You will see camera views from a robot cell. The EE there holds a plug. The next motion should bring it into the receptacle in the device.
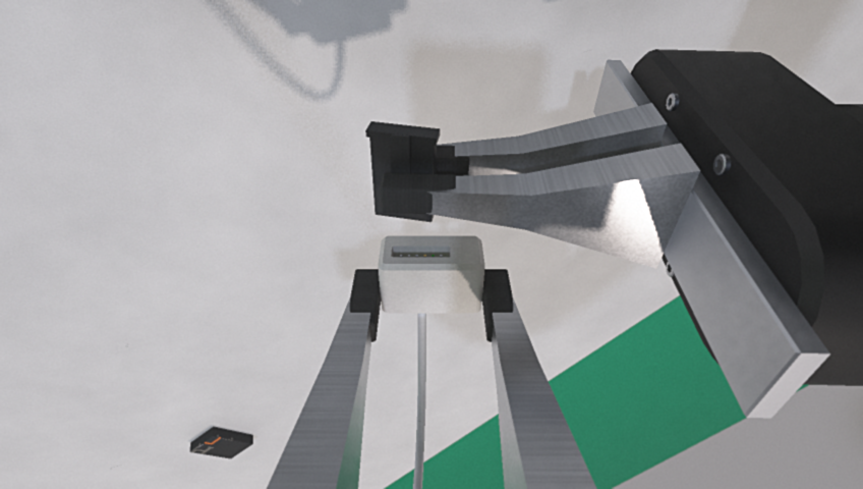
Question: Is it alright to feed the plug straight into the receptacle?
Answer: No. Tilt the plug's back end 4° away from the camera, pivoting on its tip. Roll it 11° counterclockwise, as seen from its back end. Shift the plug 4.7 mm right and 6.7 mm toward the camera. Then push it straight in.
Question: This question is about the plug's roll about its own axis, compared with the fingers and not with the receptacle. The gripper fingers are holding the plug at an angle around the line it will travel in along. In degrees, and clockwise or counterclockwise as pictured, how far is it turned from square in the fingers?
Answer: 10 degrees, clockwise
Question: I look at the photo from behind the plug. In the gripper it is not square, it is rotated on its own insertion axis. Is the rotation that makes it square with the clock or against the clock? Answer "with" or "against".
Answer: against
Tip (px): (404, 214)
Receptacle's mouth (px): (421, 251)
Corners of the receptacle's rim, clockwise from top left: (391, 246), (450, 246), (450, 257), (390, 257)
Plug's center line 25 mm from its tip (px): (403, 142)
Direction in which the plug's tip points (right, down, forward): [-0.02, 0.75, 0.66]
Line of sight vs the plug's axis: 52°
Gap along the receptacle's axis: 9.6 mm
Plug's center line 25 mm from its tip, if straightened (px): (401, 139)
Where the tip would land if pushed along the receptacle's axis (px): (405, 239)
